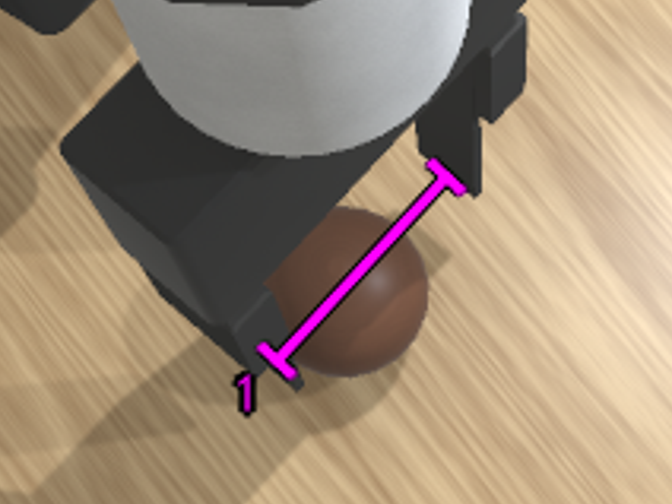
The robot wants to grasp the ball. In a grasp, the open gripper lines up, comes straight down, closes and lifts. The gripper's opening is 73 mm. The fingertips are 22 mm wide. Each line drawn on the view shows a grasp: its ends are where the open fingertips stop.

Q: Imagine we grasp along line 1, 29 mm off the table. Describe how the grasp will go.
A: It's held firmly, and lifts cleanly.
